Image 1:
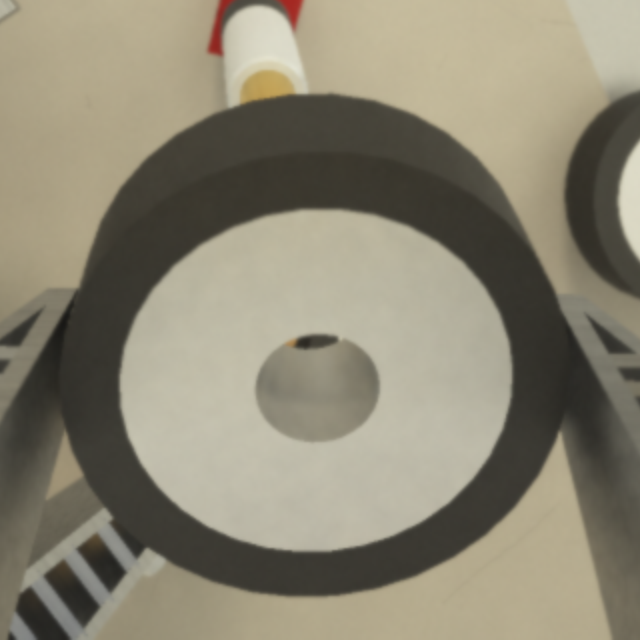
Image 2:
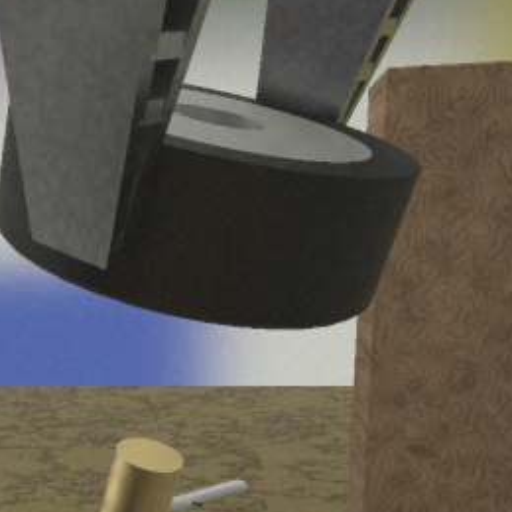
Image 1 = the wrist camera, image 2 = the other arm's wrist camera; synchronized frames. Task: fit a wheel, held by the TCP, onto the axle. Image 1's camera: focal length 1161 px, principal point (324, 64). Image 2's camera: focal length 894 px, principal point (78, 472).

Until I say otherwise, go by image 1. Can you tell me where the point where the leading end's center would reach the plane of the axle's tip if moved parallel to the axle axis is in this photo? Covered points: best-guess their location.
(290, 195)
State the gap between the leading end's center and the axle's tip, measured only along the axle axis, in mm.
26.3 mm
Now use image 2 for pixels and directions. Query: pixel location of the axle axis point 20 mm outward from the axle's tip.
(190, 312)
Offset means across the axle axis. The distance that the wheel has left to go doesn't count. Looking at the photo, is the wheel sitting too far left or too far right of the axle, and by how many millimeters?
Too far left, 2.8 mm
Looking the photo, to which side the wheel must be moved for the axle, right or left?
Right
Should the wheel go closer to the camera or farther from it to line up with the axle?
Closer
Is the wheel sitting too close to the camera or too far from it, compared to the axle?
Too far
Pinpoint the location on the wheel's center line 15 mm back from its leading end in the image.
(214, 122)
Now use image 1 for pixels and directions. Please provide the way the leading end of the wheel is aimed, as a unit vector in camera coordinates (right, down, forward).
[-0.06, -0.30, 0.95]
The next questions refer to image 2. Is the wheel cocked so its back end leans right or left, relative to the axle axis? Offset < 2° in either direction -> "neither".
neither
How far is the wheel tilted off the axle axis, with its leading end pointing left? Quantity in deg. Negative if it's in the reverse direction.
-1.2
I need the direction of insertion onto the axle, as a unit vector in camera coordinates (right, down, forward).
[-0.20, 0.85, 0.48]
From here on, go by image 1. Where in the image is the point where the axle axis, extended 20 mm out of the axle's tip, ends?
(302, 298)
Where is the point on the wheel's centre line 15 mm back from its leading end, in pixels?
(317, 384)
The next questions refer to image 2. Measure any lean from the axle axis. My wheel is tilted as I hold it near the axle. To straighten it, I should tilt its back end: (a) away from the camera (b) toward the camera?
a
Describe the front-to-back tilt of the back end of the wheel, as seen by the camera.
Leaning toward the camera
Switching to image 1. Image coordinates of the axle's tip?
(288, 219)
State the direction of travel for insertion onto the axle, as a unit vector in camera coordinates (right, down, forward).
[-0.10, -0.30, 0.95]
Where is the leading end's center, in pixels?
(310, 301)
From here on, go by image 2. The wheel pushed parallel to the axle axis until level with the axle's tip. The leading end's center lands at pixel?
(130, 444)
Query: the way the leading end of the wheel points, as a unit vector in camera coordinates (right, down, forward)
[-0.18, 0.84, 0.51]
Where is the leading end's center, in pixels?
(182, 253)
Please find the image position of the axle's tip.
(150, 454)
